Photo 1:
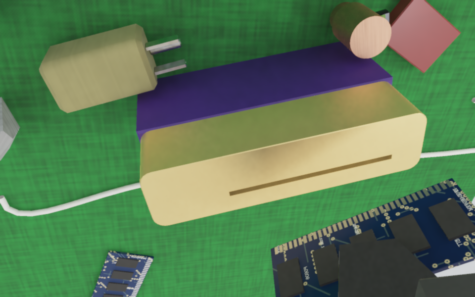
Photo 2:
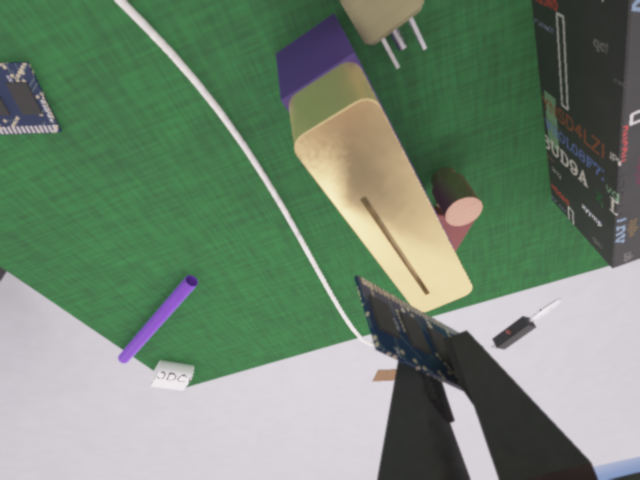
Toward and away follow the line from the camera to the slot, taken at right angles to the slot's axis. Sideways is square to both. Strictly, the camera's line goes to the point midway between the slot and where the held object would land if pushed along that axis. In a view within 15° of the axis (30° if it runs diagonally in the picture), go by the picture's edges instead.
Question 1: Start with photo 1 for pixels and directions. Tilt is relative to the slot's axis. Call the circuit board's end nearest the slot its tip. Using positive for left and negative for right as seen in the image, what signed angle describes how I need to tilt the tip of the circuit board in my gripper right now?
6.9°
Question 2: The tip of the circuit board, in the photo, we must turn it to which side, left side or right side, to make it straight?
left
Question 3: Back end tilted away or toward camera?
toward
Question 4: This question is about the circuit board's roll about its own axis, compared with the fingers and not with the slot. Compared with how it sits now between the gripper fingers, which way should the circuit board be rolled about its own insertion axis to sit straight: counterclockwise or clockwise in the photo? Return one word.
clockwise
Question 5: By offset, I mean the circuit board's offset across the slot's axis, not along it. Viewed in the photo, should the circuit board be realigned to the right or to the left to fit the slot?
Left
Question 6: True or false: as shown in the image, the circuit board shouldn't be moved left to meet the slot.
False
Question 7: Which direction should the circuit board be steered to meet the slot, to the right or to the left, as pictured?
It should be steered to the left.
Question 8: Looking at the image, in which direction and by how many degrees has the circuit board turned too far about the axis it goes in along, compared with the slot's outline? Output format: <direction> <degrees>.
counterclockwise 20.5
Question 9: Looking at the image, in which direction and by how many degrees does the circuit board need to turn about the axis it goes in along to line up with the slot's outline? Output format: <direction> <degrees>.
clockwise 20.5
